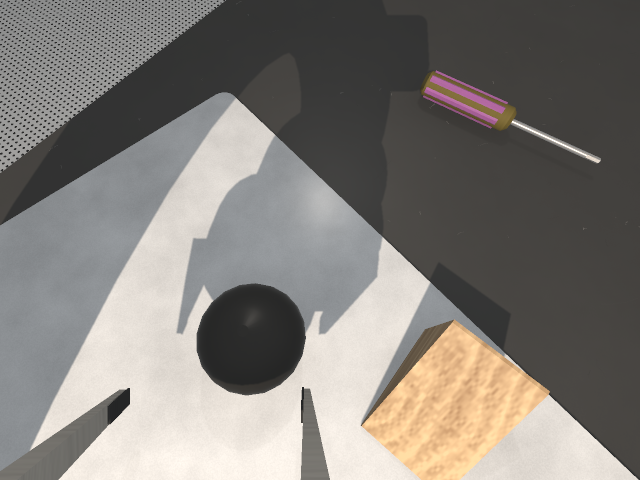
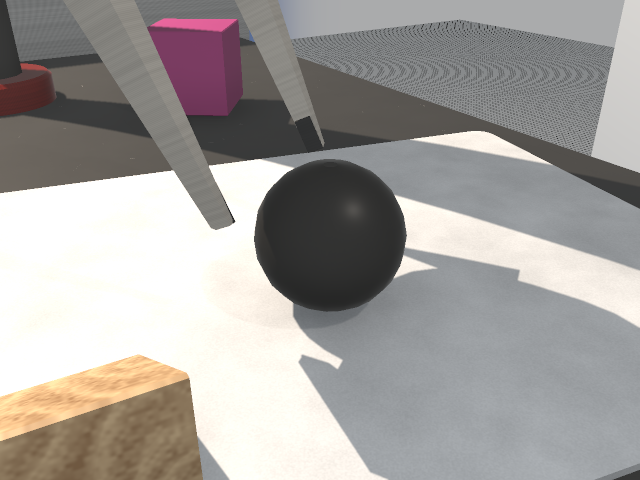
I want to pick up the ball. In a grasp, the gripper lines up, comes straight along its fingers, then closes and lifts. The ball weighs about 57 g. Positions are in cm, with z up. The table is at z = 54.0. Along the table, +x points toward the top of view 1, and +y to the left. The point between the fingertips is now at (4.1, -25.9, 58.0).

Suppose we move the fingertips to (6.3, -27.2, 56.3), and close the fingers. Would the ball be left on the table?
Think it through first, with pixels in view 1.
Open fingertips: (179, 348) and (325, 348)
Their height above the table: 2.3 cm
Way in: clear.
The fingers overlap it by 3.1 cm from their tips.
Width at the pads: 5.5 cm
Once gripped, the pads press on it about 10° from head-on.
Weight: about 57 g
Center of mass: (252, 336)
The pads can hold that.
Answer: No.

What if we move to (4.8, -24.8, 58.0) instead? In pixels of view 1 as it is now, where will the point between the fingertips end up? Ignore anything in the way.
(195, 377)

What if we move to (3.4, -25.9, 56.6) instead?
(222, 407)
